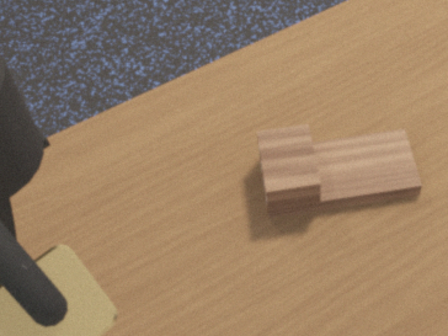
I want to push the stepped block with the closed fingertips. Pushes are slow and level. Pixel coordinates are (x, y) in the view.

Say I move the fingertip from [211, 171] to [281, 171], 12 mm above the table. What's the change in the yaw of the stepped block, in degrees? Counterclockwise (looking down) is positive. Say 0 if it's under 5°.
0
